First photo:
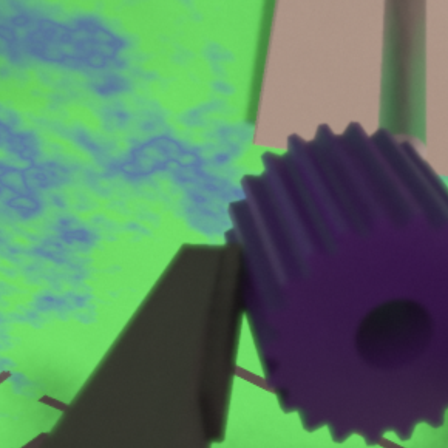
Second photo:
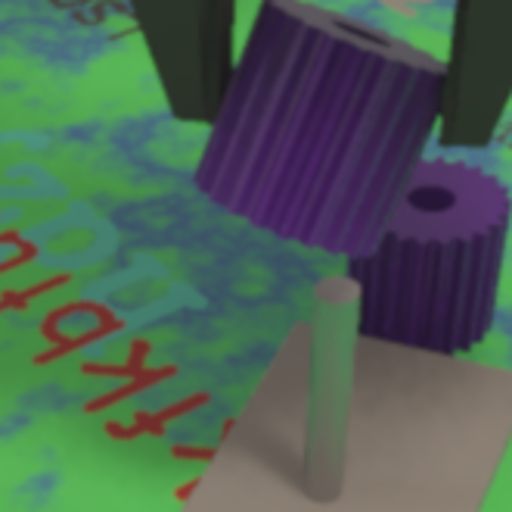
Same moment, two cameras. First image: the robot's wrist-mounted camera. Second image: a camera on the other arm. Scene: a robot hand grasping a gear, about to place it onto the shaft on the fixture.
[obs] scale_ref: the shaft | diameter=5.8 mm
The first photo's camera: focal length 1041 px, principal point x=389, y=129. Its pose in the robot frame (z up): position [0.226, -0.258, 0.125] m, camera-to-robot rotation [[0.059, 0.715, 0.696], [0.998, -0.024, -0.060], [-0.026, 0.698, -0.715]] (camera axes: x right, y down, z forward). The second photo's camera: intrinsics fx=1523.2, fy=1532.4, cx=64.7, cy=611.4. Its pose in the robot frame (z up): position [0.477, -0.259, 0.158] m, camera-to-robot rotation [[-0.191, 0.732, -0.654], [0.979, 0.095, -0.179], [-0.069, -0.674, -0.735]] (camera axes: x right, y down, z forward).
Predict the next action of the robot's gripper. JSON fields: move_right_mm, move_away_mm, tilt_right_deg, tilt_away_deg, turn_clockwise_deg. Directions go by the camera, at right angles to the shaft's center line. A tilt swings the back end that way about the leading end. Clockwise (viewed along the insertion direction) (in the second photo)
{"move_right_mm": 7.1, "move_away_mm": -0.2, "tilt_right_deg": -20, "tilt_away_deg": -20, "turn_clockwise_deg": 0}

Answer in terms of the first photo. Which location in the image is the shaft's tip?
x=401, y=151

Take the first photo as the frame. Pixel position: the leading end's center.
x=335, y=225

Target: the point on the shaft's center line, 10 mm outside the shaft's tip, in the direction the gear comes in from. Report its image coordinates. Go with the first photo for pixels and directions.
x=400, y=216

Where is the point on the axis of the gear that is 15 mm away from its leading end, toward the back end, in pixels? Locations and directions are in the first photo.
x=372, y=294

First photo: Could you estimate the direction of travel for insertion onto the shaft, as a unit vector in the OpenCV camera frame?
[0.03, -0.70, 0.72]

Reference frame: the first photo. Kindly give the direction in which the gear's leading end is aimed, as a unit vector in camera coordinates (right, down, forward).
[-0.29, -0.37, 0.88]

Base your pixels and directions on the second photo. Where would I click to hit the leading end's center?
x=284, y=213

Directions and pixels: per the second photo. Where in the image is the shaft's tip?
x=337, y=290

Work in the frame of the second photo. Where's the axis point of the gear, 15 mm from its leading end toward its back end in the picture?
x=334, y=94

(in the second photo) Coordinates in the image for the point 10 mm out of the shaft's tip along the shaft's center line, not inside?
x=342, y=222

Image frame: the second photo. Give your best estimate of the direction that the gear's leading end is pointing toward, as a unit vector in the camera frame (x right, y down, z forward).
[-0.33, 0.81, 0.49]

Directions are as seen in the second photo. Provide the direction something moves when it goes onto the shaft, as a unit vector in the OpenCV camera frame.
[0.07, 0.67, 0.74]

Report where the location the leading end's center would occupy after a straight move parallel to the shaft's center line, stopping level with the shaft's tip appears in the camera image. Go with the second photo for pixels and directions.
x=281, y=287

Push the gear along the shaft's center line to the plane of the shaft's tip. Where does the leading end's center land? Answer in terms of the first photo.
x=341, y=154

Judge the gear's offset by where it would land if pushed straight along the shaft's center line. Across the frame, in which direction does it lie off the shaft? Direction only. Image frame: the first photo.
left
